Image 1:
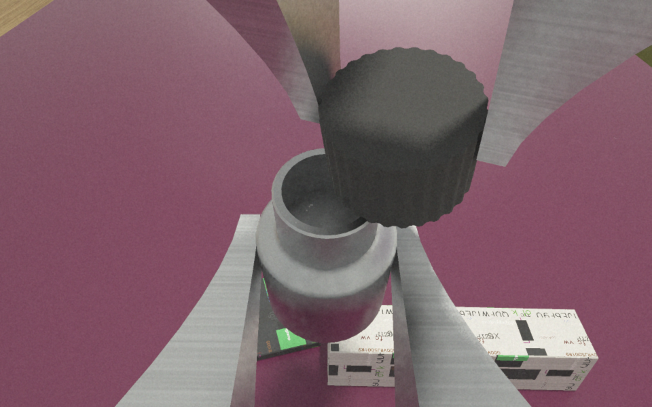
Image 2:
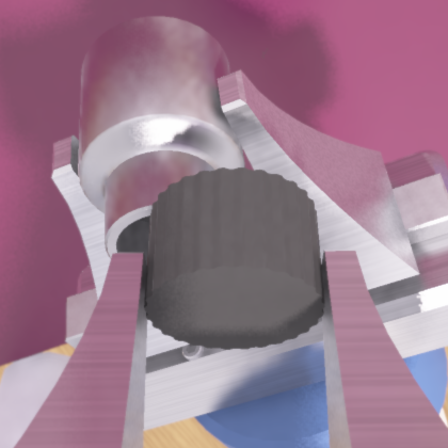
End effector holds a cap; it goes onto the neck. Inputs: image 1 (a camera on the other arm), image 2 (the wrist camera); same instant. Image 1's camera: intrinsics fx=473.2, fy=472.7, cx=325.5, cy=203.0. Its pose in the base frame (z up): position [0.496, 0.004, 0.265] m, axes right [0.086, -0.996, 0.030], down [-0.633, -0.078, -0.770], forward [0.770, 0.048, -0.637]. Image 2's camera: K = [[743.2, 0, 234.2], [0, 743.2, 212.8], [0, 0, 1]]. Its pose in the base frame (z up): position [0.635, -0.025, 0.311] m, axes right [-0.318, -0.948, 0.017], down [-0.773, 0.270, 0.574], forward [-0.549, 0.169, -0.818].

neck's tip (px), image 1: [327, 189]
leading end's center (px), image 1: [399, 166]
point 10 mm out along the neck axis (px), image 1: [327, 154]
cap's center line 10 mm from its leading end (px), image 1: [400, 131]
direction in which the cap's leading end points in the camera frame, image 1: [0.12, 0.53, 0.84]
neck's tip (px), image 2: [167, 245]
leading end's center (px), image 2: [233, 218]
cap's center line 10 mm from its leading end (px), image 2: [234, 273]
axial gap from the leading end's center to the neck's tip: 2 mm
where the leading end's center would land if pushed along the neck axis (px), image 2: [232, 207]
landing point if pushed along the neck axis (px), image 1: [398, 174]

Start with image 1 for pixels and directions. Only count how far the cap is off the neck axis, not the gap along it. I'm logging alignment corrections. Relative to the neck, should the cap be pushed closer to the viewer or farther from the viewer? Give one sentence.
It should be pushed closer to the viewer.

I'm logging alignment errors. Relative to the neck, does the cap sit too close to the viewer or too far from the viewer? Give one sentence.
It sits too far from the viewer.

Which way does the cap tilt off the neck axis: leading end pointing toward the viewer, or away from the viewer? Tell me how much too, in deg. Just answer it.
away, 3°
